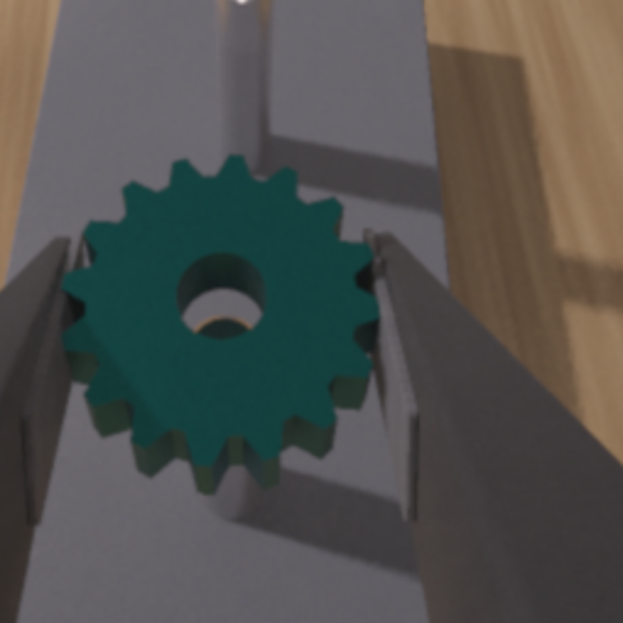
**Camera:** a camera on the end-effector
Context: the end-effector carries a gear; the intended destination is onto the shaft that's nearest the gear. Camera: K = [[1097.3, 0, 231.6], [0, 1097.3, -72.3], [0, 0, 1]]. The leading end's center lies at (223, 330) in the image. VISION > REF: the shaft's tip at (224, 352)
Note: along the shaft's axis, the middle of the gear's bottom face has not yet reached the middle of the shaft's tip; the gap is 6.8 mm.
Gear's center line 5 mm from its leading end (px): (222, 313)
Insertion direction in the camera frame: [0.01, 0.68, 0.73]
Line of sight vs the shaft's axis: 22 degrees
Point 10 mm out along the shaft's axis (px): (222, 318)
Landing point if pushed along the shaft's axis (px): (224, 352)
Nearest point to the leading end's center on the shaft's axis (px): (223, 329)
